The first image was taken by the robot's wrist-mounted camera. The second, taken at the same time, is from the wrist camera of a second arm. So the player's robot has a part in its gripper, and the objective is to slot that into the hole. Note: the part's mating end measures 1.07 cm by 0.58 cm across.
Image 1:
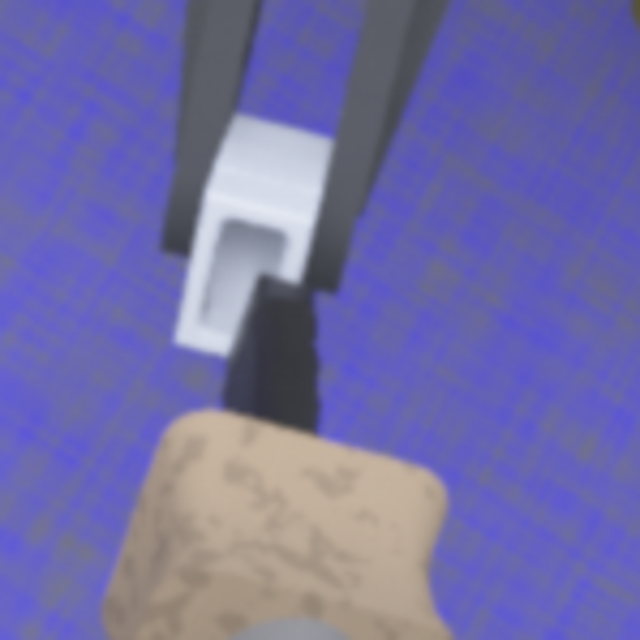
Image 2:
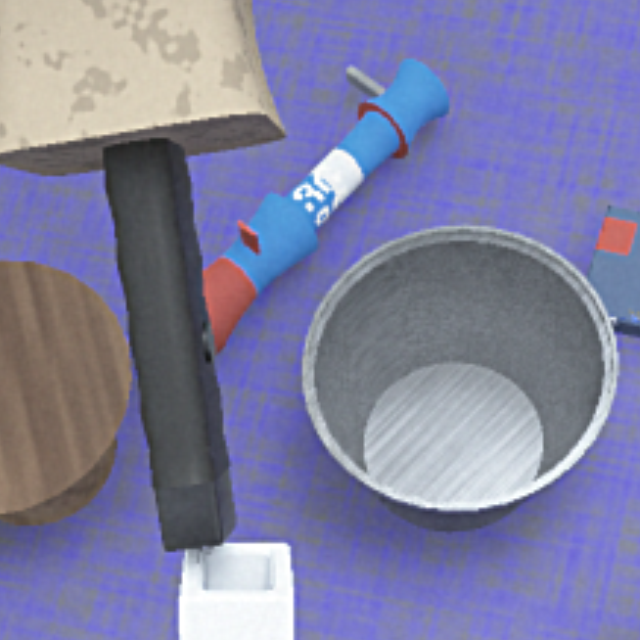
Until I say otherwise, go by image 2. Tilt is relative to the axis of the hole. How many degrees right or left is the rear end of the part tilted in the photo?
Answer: 8° left.

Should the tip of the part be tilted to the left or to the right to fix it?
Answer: The tip should be tilted to the left.

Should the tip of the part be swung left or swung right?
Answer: It should be swung left.

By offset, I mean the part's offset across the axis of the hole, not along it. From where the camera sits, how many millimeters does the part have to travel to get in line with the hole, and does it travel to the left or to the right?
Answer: 3.3 mm, to the right

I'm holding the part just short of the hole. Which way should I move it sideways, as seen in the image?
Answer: Right.

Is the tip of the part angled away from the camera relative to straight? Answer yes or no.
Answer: no

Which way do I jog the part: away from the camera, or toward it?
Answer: toward

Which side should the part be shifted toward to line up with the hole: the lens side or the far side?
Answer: the lens side

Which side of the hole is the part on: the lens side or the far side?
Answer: the far side
